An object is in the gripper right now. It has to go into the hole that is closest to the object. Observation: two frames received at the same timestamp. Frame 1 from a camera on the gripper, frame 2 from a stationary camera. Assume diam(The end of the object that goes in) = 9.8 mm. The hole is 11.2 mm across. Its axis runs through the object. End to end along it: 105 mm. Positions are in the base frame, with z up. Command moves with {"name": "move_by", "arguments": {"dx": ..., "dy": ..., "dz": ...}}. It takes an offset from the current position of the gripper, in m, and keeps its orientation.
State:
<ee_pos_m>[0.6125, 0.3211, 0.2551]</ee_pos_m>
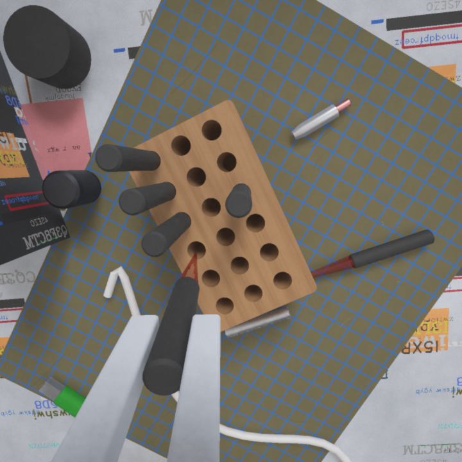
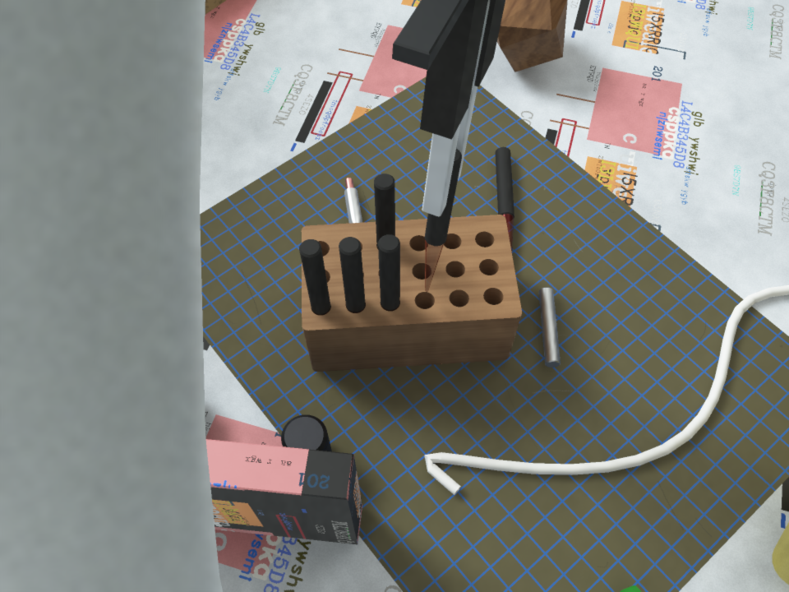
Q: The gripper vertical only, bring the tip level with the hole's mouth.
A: {"name": "move_by", "arguments": {"dx": 0.0000, "dy": 0.0000, "dz": -0.0100}}
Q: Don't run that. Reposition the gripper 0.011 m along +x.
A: {"name": "move_by", "arguments": {"dx": 0.0110, "dy": 0.0000, "dz": 0.0000}}
